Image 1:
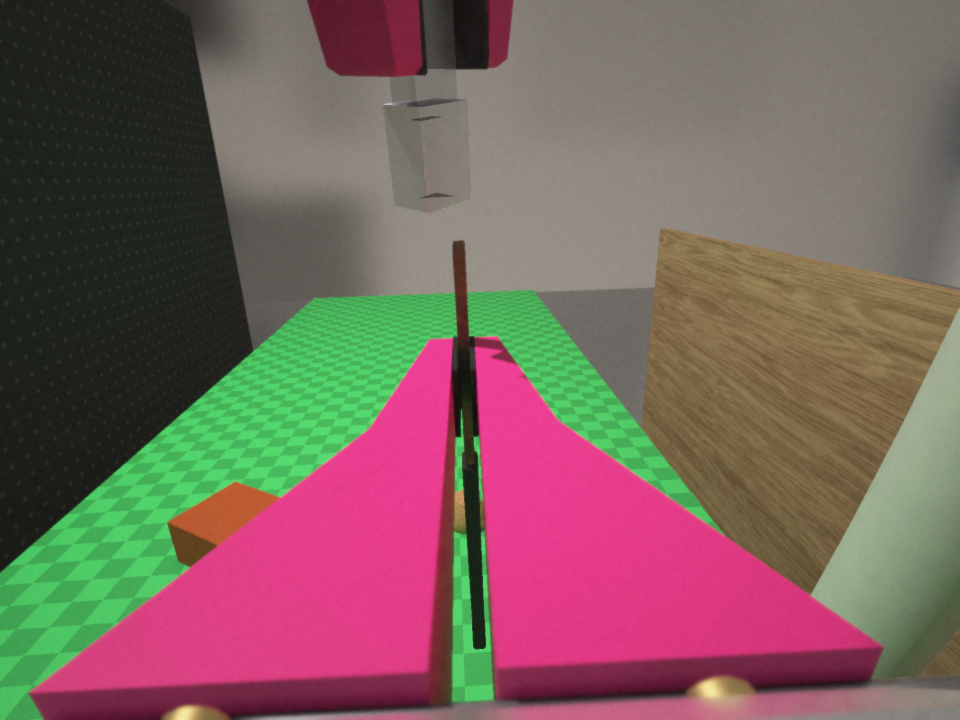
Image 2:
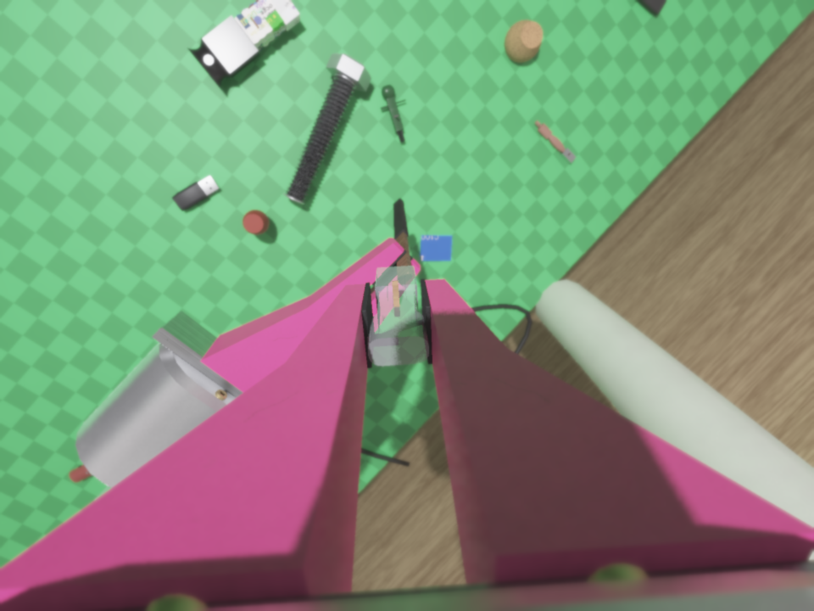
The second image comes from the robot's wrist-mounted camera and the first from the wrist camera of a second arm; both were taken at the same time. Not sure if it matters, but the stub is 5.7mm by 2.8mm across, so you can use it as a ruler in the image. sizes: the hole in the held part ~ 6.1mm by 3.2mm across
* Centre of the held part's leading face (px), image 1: [433, 202]
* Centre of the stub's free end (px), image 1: [458, 244]
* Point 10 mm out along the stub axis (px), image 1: [456, 197]
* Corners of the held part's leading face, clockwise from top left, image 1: [392, 206], [436, 192], [472, 198], [429, 214]
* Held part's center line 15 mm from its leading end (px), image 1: [427, 122]
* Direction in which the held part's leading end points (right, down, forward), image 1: [0.03, 0.84, 0.54]
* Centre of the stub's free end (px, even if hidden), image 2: [405, 279]
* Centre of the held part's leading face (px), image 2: [396, 280]
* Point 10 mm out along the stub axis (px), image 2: [406, 289]
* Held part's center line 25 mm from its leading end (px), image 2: [397, 308]
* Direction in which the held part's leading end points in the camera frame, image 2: [-0.03, -0.40, 0.92]
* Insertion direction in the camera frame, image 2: [-0.03, -0.40, 0.92]
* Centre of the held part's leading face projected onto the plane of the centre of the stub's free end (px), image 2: [395, 271]
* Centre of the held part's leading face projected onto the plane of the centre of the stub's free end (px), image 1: [436, 245]
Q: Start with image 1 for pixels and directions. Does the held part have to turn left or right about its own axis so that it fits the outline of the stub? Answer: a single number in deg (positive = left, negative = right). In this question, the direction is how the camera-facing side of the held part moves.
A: -41
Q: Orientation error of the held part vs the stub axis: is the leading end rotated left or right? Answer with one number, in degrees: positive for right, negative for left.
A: 0
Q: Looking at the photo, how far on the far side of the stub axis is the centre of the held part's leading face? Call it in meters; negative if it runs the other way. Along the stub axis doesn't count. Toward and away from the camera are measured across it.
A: 0.0000
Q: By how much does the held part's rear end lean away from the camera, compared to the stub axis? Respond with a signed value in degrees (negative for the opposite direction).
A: 0
